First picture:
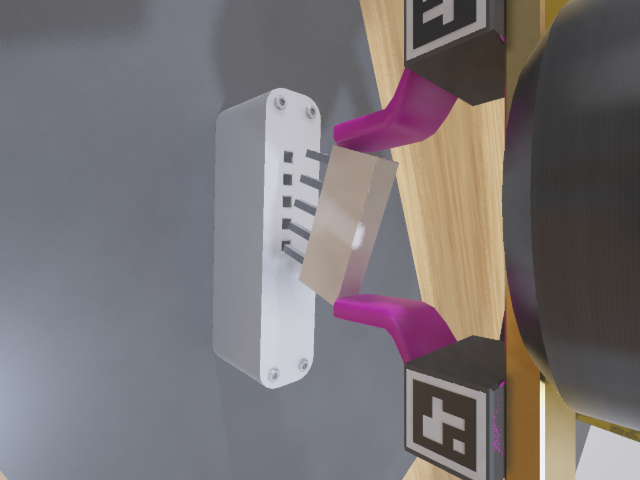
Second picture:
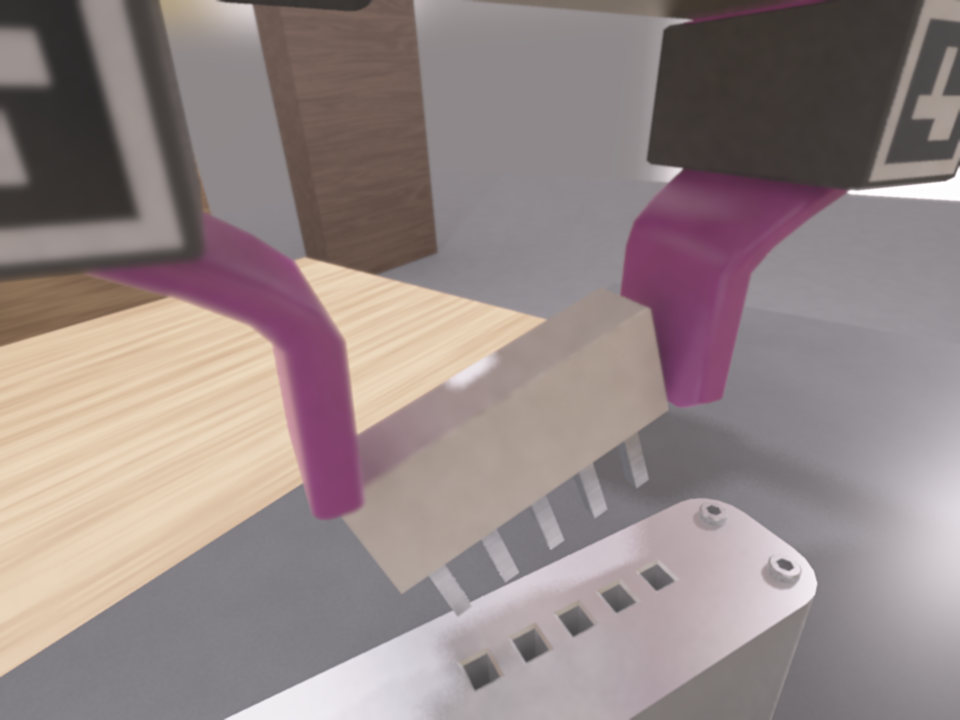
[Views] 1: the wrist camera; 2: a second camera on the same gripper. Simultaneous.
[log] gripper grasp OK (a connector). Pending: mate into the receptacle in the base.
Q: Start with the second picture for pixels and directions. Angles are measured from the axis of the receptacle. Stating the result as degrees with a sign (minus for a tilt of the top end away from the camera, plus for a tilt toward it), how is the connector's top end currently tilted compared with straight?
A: +10°
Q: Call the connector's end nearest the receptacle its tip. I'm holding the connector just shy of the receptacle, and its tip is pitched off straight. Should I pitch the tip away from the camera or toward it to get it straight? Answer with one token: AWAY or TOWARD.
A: TOWARD
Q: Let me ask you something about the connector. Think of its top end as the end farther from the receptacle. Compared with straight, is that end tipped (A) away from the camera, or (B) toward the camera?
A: B
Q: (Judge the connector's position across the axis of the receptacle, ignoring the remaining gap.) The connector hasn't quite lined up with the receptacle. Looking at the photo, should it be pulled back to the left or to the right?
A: It should be pulled back to the right.
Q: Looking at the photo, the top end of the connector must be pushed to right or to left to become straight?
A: right
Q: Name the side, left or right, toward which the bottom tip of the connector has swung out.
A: right
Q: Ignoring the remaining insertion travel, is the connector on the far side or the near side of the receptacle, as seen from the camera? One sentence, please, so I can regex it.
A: It is on the far side.
